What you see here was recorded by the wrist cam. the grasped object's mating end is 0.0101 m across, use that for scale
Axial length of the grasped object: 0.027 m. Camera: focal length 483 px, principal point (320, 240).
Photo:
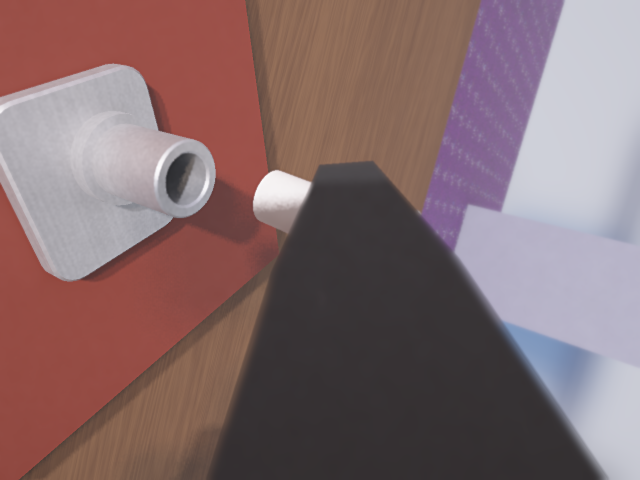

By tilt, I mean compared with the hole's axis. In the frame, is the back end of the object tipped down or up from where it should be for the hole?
down
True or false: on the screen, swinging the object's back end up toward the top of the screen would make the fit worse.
False
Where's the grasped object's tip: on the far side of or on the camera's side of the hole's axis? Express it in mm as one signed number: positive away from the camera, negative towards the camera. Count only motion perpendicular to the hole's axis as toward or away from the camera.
5.6
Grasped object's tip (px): (271, 196)
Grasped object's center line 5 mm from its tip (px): (292, 205)
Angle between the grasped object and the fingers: 54°
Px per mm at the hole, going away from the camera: 3.8
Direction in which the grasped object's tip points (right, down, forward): [-0.82, -0.36, 0.44]
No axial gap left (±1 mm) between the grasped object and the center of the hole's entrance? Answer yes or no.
No
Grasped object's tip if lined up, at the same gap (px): (250, 199)
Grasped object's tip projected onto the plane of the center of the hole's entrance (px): (209, 178)
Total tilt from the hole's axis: 5°
